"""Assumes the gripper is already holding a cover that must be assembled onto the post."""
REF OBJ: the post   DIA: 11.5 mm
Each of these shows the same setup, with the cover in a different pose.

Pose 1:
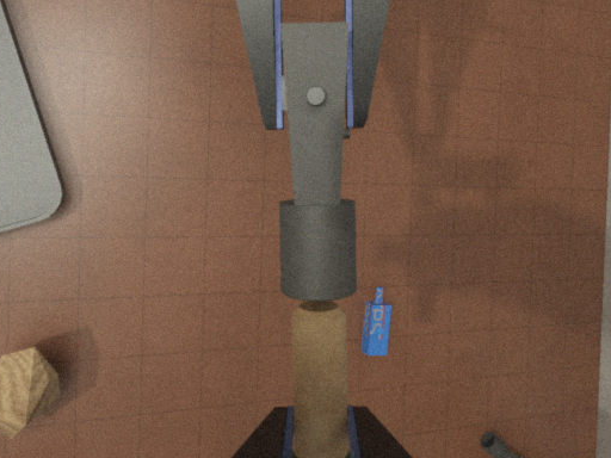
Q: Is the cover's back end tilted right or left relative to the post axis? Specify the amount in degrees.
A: 0 deg

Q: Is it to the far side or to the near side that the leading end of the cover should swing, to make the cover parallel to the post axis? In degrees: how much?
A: 0 deg

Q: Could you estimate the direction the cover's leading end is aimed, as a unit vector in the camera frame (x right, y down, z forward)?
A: [0.02, 1.00, 0.06]

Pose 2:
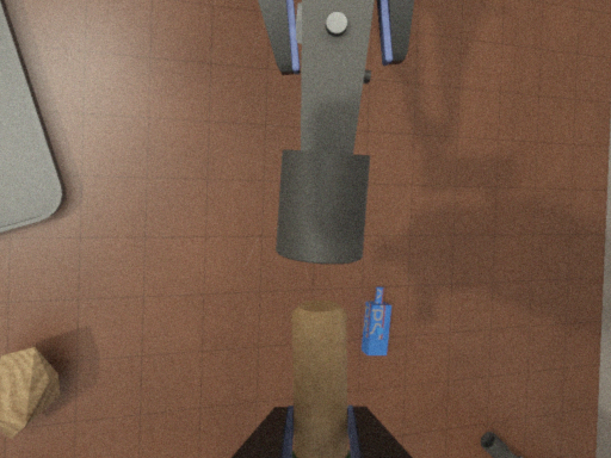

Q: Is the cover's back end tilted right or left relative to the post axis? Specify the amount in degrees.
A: 5 deg right

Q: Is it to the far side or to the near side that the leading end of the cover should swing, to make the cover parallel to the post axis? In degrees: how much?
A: 0 deg

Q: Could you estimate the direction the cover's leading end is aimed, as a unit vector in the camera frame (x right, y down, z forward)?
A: [-0.07, 1.00, 0.07]

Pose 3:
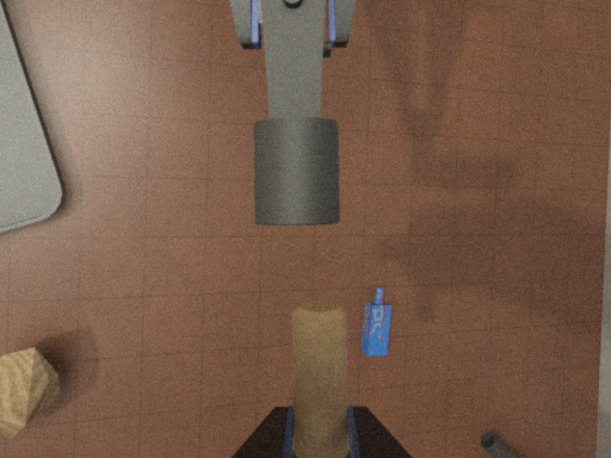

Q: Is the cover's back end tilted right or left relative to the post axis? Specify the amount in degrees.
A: 0 deg

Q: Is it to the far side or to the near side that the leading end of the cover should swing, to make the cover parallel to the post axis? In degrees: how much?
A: 5 deg to the far side

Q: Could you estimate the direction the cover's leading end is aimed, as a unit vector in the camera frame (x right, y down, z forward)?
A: [0.01, 1.00, -0.03]

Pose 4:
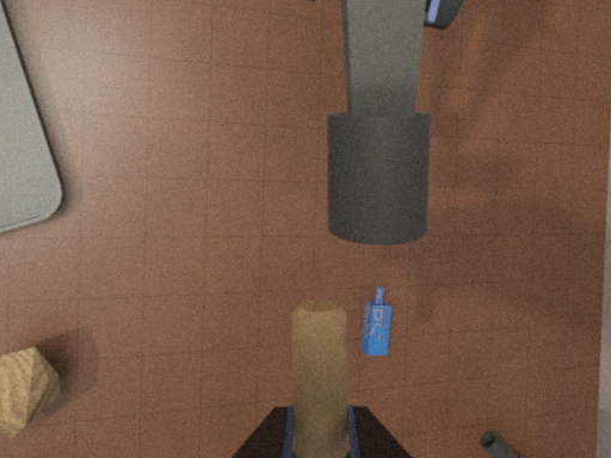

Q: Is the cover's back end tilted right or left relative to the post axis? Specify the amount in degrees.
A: 1 deg right

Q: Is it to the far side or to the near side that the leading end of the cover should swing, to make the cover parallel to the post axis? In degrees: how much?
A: 7 deg to the near side

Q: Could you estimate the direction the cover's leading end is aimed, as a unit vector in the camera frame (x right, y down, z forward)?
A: [0.01, 0.98, 0.19]

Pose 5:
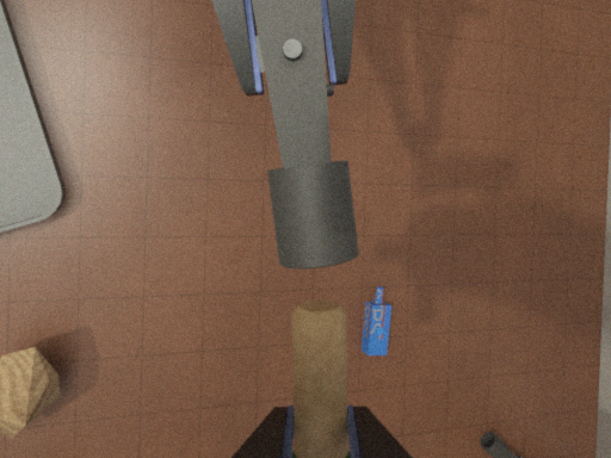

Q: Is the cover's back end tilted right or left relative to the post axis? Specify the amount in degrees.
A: 6 deg left

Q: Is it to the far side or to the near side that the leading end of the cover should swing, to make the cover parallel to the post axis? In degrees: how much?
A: 0 deg

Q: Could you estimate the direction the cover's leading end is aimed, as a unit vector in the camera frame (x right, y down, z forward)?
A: [0.12, 0.99, 0.05]
